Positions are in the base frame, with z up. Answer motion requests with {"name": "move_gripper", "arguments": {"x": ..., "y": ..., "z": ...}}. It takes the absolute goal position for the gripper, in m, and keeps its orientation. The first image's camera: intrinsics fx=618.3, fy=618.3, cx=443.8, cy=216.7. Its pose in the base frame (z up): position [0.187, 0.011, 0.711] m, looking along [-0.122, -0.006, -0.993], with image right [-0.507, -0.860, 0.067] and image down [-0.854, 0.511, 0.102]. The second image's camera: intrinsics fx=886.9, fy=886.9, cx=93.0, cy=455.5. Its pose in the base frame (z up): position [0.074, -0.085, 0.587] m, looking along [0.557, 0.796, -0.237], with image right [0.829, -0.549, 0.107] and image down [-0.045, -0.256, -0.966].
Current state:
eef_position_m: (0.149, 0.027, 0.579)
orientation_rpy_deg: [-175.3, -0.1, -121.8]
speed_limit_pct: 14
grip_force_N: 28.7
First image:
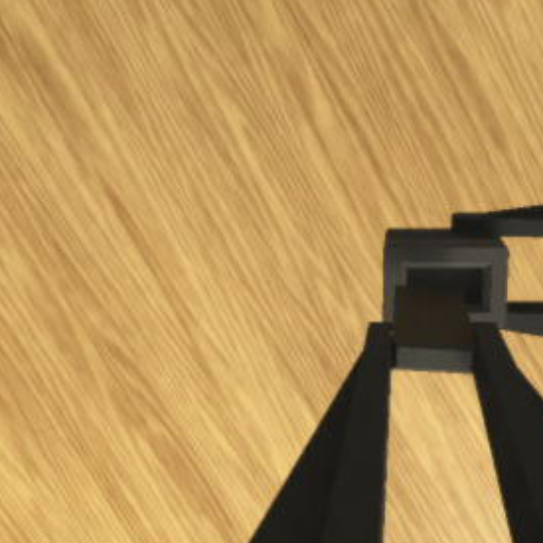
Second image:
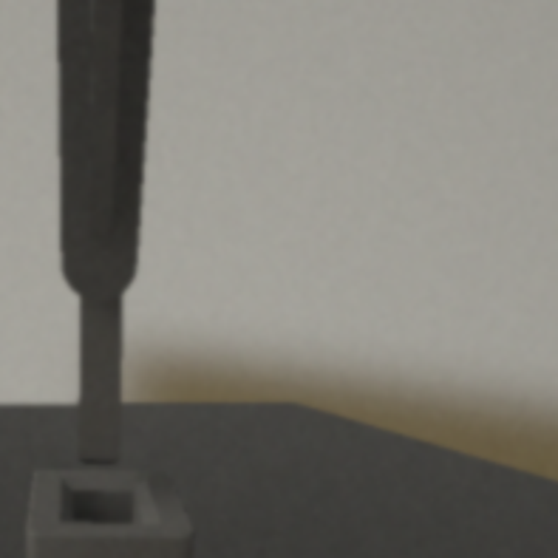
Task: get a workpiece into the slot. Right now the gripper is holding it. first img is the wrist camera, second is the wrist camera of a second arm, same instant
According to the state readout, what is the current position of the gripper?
(0.149, 0.027, 0.579)
